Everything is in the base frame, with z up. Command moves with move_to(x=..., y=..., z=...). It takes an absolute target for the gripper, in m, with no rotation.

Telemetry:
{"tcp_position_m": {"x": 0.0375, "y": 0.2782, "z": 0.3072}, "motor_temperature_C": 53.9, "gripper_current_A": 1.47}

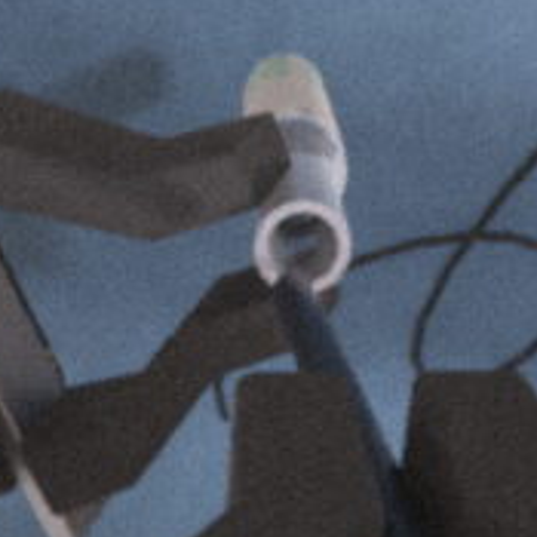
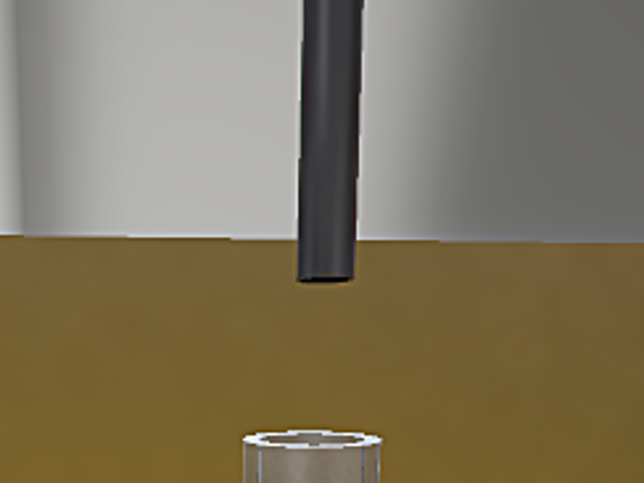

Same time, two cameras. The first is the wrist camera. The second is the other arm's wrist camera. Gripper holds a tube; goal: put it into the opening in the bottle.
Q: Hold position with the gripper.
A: move_to(x=0.0375, y=0.2782, z=0.3072)
